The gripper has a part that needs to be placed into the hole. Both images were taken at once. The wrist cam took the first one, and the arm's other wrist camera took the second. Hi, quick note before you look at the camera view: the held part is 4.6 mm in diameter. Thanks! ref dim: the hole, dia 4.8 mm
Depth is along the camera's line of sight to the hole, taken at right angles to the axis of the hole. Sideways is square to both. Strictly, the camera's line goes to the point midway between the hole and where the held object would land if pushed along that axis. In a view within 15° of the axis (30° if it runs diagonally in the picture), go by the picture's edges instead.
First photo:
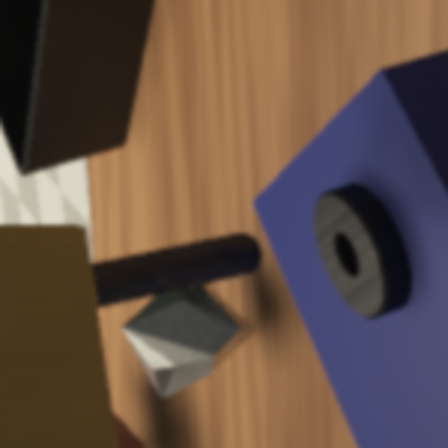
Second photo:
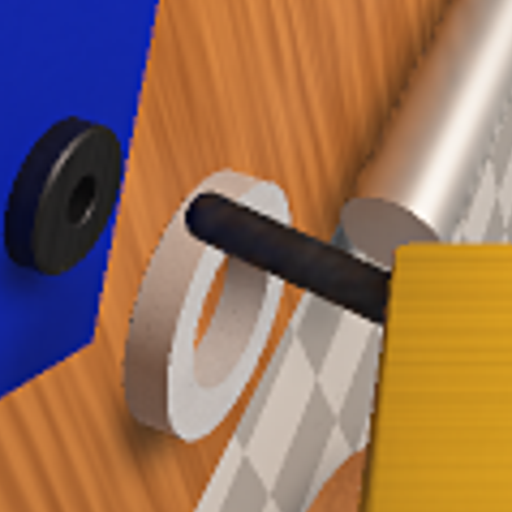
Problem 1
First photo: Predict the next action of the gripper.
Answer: Swing the part's tail end 4.9° down in the image and 7.3° away from the camera, pivoting on its tip. Move the part 3.5 mm down in the image and 1.6 mm toward the camera. Then slide it straight in.
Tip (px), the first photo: (258, 250)
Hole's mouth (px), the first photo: (346, 254)
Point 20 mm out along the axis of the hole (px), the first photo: (199, 306)
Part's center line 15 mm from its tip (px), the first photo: (148, 274)
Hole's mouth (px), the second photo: (82, 200)
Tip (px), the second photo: (188, 207)
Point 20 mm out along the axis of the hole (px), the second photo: (257, 258)
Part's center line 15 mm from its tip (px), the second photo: (321, 268)
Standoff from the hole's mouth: 9.9 mm
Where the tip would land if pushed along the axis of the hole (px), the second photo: (105, 180)
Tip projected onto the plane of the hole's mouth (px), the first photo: (328, 226)
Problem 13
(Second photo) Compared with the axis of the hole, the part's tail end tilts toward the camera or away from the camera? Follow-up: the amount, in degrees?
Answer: Away, 6.5°
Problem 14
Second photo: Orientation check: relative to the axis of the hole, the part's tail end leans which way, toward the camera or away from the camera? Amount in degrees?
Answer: Away, 6.5°
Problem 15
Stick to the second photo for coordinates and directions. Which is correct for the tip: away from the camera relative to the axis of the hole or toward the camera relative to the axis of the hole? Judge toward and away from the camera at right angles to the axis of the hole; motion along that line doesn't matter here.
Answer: Away
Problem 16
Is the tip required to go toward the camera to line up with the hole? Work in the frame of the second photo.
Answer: Yes
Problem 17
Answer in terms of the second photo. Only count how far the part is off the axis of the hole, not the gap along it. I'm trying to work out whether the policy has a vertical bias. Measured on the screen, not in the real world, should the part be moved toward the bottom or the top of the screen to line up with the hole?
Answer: Bottom
